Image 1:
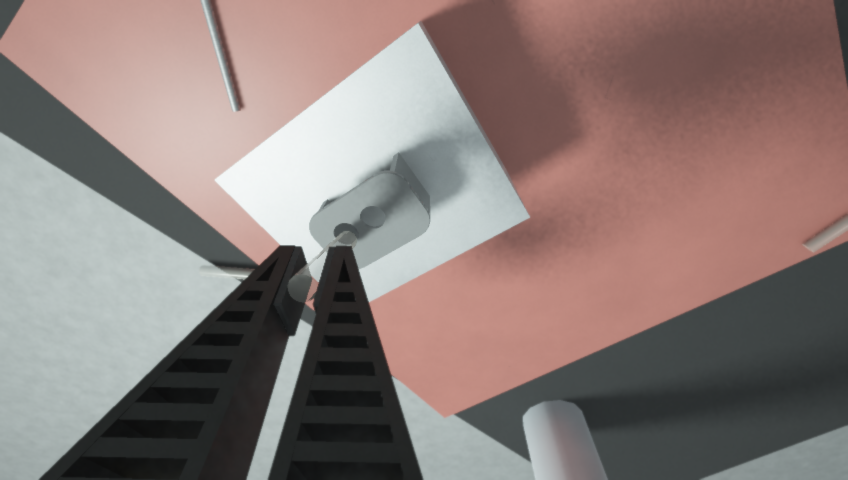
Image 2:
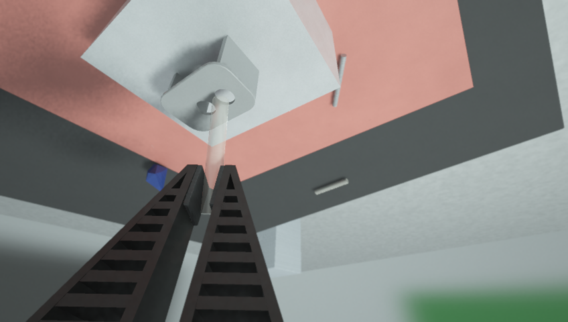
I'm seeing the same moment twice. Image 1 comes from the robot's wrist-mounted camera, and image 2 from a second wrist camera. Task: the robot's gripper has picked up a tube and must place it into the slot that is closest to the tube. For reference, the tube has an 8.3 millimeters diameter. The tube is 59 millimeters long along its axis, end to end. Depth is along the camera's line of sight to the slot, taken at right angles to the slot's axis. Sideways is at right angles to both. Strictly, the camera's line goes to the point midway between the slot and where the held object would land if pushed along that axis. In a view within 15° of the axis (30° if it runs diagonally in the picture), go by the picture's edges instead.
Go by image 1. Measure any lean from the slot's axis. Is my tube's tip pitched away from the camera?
Yes.
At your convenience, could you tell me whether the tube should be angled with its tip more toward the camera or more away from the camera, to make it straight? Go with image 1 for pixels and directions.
Toward
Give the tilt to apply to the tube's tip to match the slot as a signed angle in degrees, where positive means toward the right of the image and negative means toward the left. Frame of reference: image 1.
-7°
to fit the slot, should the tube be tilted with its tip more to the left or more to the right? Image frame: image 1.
left
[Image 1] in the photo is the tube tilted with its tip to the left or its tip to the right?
right
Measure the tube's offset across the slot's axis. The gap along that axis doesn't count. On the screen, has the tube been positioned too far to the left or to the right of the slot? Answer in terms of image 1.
It has been positioned too far to the right.
